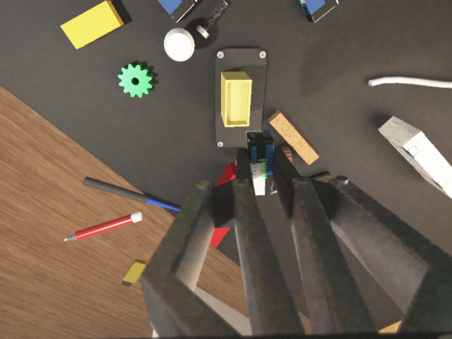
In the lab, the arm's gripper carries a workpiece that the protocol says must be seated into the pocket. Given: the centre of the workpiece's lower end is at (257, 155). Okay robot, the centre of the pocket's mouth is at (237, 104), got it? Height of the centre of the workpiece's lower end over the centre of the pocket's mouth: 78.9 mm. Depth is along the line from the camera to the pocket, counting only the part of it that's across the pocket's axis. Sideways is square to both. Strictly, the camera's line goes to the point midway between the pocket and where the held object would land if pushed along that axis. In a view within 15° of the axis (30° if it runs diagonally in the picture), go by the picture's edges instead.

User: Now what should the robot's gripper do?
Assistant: Swing the workpiece's back end 3 deg to the right and 10 deg further from the camera, pivoting on its leading end. Twist it 3 deg clockwise, as seen from its back end. Shift the workpiece 3.4 mm to the right and 5.1 mm nearer to the camera. Then guide it straight in.
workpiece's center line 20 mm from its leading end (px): (261, 169)
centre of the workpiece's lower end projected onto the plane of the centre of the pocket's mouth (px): (236, 111)
